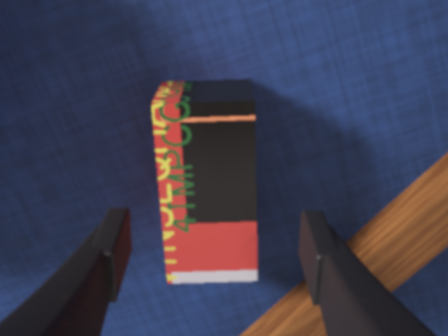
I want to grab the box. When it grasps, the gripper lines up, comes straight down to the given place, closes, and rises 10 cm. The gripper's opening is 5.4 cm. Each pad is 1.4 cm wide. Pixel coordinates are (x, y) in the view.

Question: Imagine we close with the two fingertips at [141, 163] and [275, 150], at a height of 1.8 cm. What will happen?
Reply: It's held firmly, and lifts cleanly.
